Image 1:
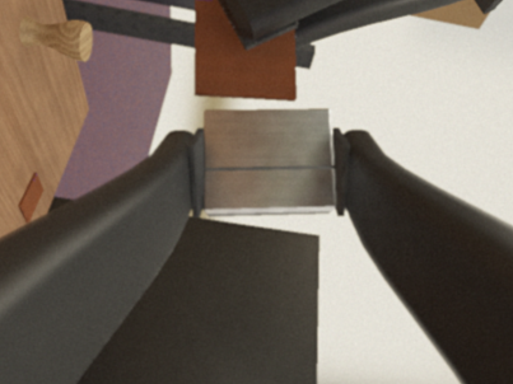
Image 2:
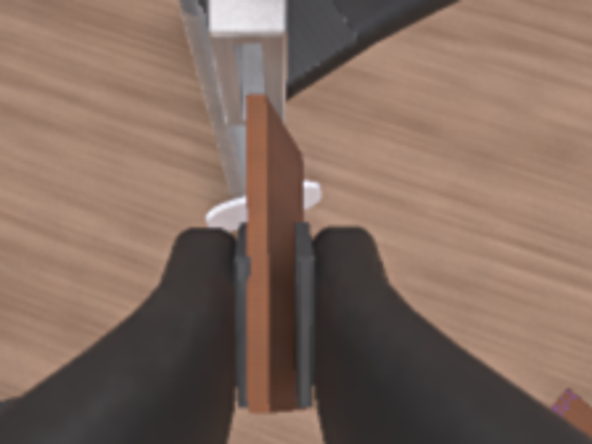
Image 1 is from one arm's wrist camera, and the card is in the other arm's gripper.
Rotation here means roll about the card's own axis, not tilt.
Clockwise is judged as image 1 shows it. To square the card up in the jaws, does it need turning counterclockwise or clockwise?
counterclockwise
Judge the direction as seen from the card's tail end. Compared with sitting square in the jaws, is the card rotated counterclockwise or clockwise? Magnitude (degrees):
counterclockwise, 10°
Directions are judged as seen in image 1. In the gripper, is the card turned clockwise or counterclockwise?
clockwise
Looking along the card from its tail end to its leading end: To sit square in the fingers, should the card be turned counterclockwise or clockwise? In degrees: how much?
clockwise, 10°
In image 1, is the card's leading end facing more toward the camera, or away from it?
toward
